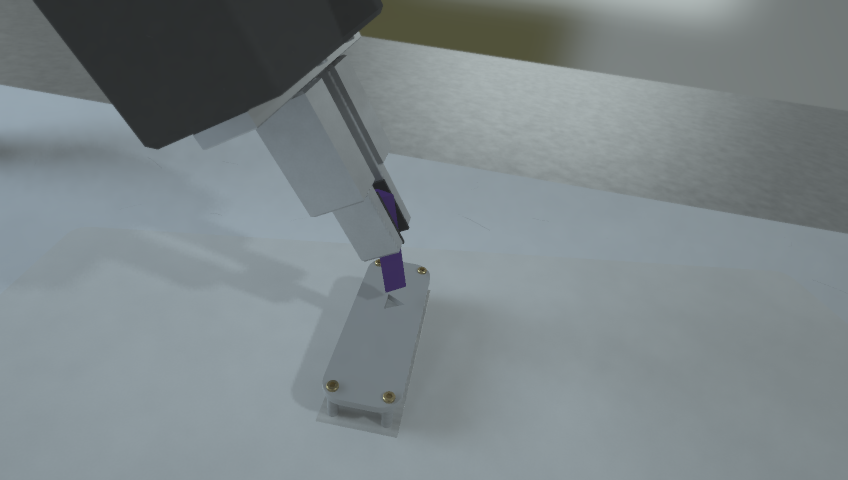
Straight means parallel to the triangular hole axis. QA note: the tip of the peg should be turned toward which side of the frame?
Left
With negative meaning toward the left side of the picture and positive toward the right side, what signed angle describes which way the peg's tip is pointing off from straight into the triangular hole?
+11°
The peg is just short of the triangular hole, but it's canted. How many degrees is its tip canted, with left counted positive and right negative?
-11°
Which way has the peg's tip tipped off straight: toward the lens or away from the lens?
Toward the lens, by 2°.
